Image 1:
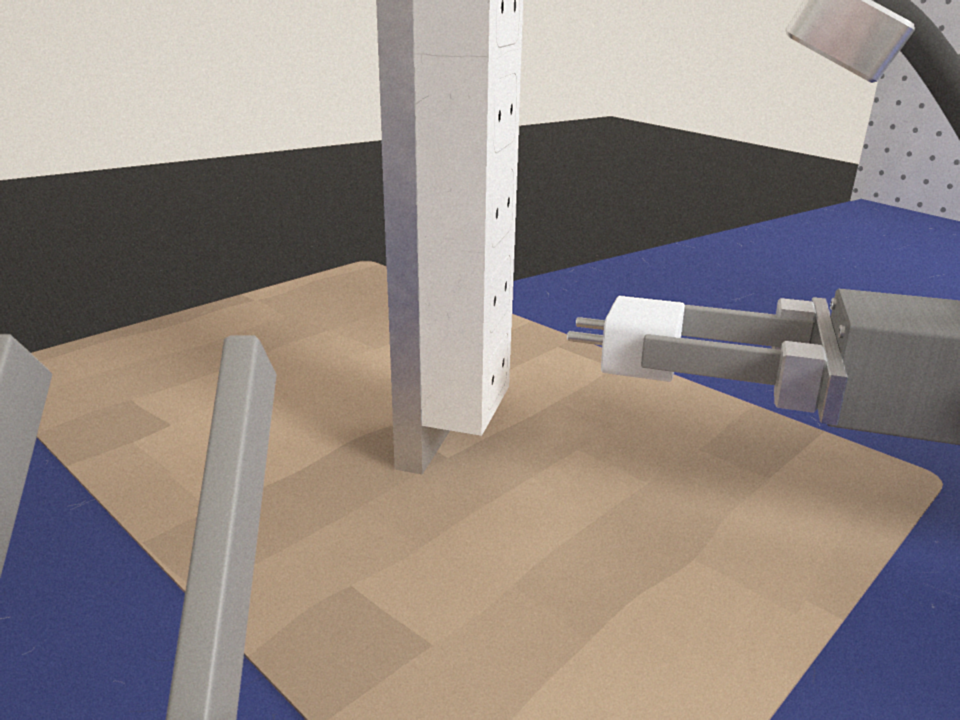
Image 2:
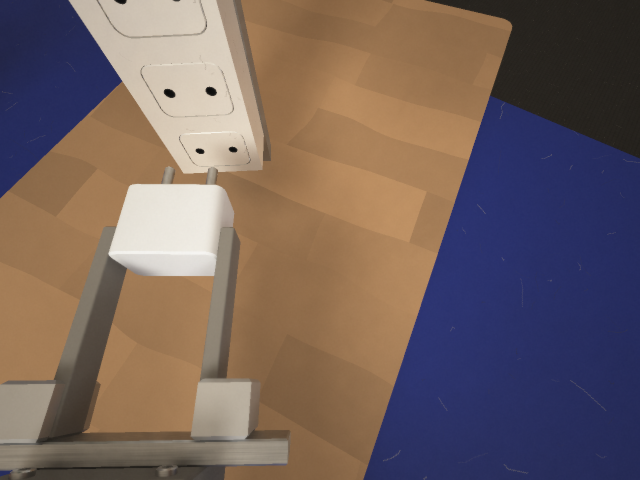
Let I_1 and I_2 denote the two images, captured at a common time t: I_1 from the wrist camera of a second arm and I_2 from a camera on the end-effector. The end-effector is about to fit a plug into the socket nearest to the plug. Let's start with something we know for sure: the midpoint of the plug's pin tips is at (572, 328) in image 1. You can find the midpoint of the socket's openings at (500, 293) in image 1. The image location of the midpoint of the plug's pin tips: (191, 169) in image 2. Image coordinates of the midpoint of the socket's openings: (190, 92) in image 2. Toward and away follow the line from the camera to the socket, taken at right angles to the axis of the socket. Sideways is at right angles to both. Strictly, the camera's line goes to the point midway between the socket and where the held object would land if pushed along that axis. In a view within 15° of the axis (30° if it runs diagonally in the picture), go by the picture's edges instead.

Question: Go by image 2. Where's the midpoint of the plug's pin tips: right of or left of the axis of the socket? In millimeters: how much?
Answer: 5.9 mm right
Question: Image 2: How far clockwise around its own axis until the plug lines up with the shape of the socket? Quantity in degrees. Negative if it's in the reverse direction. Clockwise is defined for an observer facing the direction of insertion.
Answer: -3
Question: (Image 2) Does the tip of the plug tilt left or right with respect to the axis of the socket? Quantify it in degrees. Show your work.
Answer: Tip at (191, 169)
30 mm back along its center line: (179, 228)
If it were straight, that would be at (182, 229)
The difference has a component of 2.8 px left
At about 2.68 px/mm, that's 2.8 / 2.68 = 1.0 mm
Its tail end leans asin(1.0 / 30) = 2° that way, so its tip points right
=> 2° right
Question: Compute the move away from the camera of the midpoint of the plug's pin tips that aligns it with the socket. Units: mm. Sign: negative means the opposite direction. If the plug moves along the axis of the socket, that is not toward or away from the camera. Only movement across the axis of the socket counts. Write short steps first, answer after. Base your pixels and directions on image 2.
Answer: Image 2: tip at (191, 169), socket at (190, 92)
Image 1: tip at (572, 328), socket at (500, 293)
Let g be the gap along the axis, d the offset away from image 2's camera, and s the offset to the right in image 2
s ≈ 5.9 mm
In image 2 it looks 30.8 mm out along the axis: 0.68 g + 0.74 d - 0.02 s = 30.8
In image 1 it looks 33.7 mm out along the axis: 0.97 g - 0.02 d + 0.23 s = 33.7
Solving: g = 33.6 mm, d = 10.9 mm
=> -10.9
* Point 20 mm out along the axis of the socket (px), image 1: (544, 298)
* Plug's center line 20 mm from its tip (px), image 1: (617, 334)
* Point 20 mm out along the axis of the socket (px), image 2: (184, 125)
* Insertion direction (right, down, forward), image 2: [-0.04, -0.91, 0.42]
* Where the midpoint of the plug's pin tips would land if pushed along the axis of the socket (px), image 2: (200, 114)
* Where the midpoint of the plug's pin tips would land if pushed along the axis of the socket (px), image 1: (499, 319)
